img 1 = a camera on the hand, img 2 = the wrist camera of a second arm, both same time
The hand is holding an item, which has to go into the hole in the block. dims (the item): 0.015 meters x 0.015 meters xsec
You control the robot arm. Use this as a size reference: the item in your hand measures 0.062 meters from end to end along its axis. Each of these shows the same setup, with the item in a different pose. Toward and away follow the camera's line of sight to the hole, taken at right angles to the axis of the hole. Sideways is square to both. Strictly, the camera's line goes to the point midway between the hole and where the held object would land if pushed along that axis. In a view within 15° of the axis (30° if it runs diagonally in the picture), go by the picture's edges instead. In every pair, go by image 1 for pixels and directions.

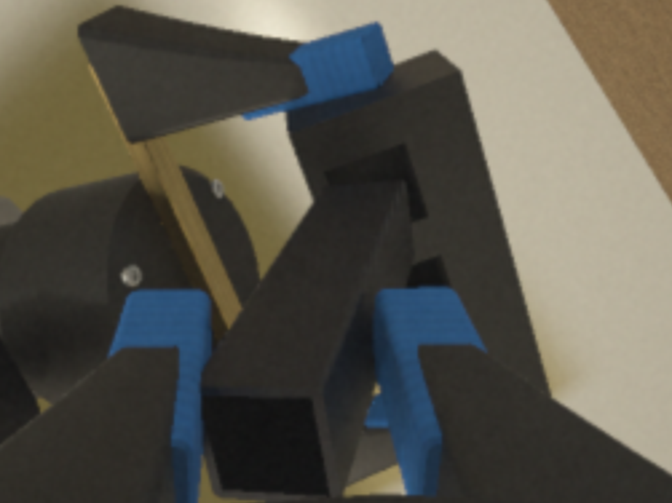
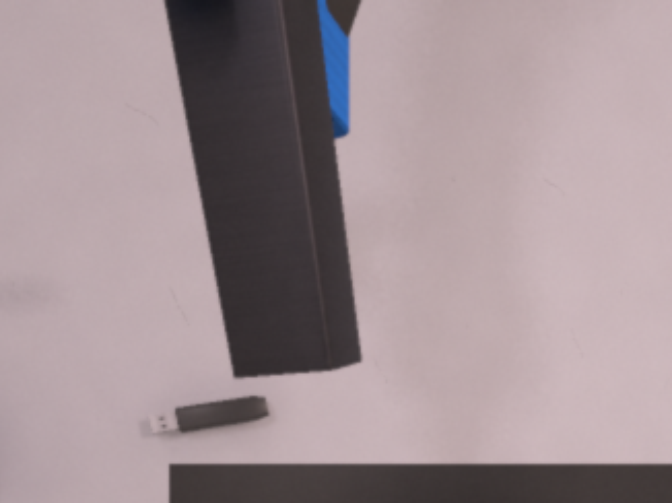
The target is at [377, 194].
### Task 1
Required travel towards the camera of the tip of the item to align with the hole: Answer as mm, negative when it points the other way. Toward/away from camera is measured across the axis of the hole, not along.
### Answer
-2
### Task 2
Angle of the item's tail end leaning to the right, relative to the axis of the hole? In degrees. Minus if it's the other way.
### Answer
-16.7
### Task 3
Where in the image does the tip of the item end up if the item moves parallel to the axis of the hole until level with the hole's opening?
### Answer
[357, 194]
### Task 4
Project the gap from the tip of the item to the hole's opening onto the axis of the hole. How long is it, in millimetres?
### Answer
15 mm

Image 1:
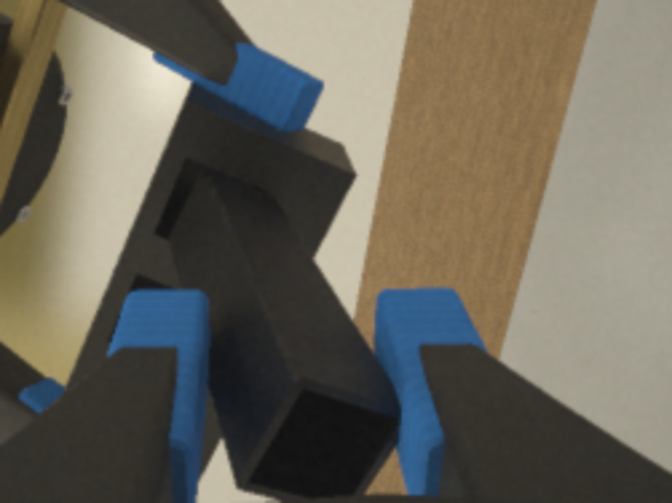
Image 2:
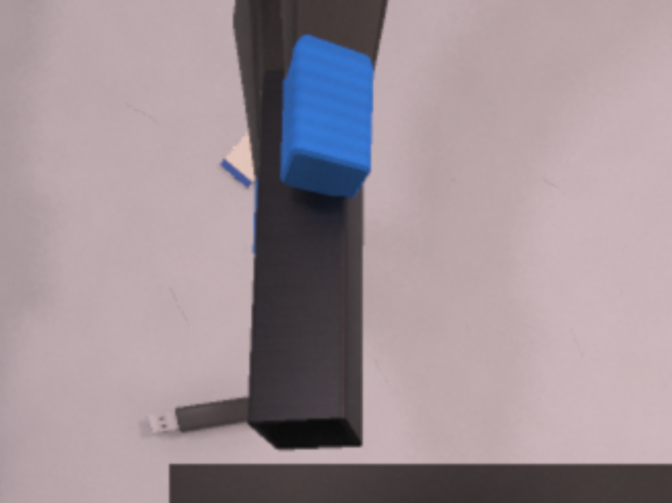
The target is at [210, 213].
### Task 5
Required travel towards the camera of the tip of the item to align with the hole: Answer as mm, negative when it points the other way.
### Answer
-1
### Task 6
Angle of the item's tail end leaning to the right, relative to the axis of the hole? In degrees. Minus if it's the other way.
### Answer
11.8
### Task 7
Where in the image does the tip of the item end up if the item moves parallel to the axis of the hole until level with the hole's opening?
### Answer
[223, 210]
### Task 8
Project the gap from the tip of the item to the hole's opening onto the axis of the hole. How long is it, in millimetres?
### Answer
5 mm

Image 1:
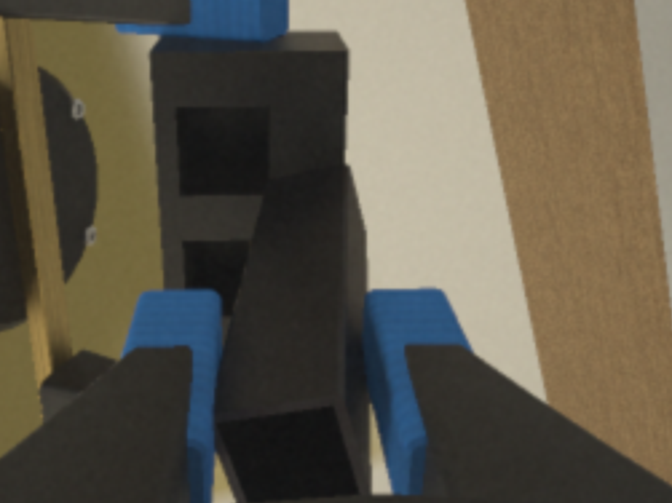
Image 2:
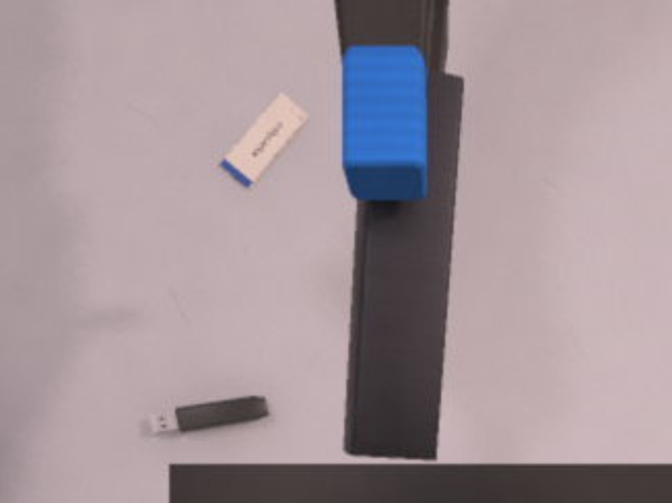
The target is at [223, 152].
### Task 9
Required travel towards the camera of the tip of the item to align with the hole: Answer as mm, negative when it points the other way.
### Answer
11
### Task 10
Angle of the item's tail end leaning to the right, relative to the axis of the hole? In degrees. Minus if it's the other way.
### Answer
-6.9
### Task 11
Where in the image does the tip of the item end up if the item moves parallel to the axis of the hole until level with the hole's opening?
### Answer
[315, 203]
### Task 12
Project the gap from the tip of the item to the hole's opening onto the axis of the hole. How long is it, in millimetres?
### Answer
3 mm
